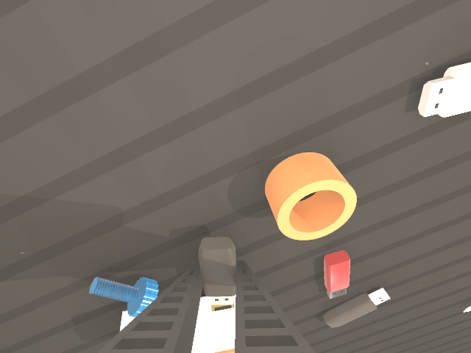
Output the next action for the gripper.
Roll the grasped USB stick 10 degrees counterclockwise, as seen from its rear end. Then guide it straight in.

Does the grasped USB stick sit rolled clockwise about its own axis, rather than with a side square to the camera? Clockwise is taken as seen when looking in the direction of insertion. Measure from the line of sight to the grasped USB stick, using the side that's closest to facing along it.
yes
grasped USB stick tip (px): (222, 301)
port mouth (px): (222, 305)
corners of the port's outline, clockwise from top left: (210, 302), (233, 298), (234, 307), (211, 311)
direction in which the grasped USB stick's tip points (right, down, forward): [0.03, 0.79, 0.61]
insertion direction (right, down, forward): [0.03, 0.79, 0.61]
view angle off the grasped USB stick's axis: 29 degrees
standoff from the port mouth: 4.1 mm
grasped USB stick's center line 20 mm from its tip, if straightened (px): (220, 280)
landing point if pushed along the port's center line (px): (222, 304)
